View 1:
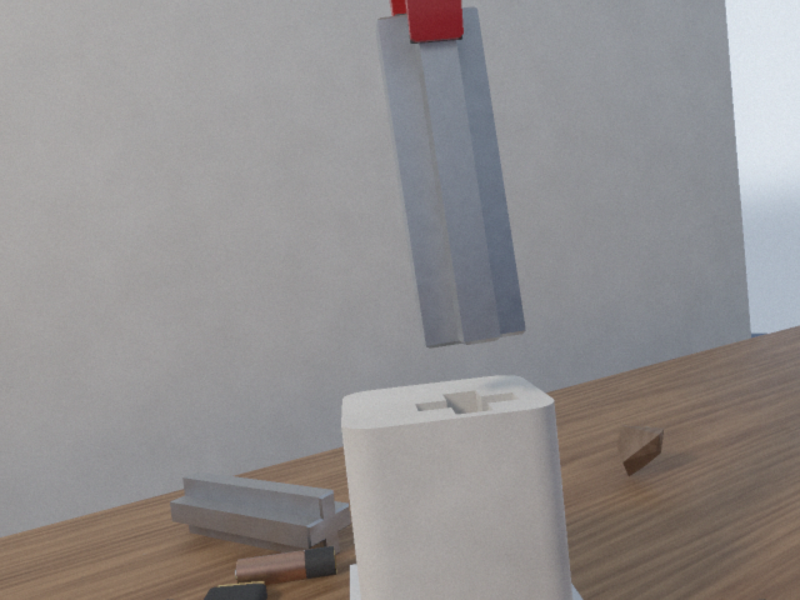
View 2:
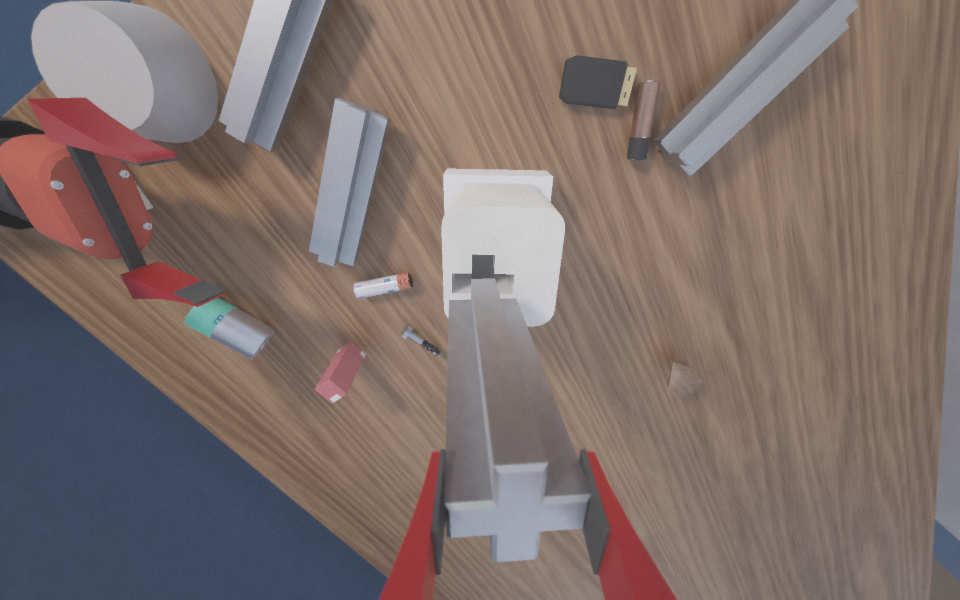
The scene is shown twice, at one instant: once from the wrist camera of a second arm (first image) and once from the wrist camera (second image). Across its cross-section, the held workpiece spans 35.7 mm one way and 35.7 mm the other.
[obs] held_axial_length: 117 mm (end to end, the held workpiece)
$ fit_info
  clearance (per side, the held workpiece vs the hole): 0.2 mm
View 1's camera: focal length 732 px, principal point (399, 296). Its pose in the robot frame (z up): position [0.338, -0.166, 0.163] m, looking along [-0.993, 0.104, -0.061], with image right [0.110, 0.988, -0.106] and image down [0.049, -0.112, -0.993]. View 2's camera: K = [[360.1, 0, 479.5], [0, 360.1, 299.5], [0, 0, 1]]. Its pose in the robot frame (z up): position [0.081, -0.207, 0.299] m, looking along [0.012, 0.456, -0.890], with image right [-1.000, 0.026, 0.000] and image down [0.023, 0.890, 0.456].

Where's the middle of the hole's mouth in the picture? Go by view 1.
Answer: (466, 401)
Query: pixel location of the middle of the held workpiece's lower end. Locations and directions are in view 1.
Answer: (473, 340)
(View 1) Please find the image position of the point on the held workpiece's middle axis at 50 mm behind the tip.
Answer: (452, 202)
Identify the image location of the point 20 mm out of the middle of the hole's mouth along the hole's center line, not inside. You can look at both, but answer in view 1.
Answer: (460, 346)
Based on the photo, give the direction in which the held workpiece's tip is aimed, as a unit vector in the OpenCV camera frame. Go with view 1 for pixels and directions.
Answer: [0.15, 0.99, 0.00]
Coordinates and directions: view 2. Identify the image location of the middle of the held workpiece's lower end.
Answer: (482, 308)
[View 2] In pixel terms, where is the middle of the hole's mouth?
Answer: (482, 284)
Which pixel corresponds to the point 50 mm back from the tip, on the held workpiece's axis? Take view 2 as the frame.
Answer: (491, 362)
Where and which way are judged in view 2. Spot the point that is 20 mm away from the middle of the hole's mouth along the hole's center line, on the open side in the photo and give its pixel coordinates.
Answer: (483, 299)
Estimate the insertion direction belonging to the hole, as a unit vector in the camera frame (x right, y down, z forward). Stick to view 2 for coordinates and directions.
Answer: [0.00, -0.46, 0.89]
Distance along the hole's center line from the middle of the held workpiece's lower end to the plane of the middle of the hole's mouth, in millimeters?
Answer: 22 mm
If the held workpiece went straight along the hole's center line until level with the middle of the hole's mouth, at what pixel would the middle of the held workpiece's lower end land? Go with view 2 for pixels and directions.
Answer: (482, 291)
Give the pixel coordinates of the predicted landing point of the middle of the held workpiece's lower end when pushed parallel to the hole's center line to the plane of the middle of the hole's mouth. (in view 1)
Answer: (479, 400)
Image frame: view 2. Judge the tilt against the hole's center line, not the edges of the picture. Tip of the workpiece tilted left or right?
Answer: Left
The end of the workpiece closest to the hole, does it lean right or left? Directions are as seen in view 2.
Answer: It leans left.
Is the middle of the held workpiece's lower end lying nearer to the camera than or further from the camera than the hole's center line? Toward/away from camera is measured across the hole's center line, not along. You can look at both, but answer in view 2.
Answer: further
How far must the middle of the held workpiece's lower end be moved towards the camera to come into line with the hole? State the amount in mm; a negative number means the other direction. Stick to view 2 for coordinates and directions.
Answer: 5
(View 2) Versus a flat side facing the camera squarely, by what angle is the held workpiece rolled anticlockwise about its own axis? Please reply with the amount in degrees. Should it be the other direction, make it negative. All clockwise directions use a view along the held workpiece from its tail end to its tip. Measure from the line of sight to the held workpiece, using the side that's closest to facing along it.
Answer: -9
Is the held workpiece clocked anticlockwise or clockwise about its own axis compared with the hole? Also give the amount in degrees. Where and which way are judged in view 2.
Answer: anticlockwise, 1°
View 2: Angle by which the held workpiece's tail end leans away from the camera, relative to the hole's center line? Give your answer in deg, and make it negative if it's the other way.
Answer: -2
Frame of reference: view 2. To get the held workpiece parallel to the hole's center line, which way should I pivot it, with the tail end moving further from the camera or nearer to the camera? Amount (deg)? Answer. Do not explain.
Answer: further, 2°
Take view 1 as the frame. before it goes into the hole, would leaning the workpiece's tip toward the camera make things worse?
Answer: yes
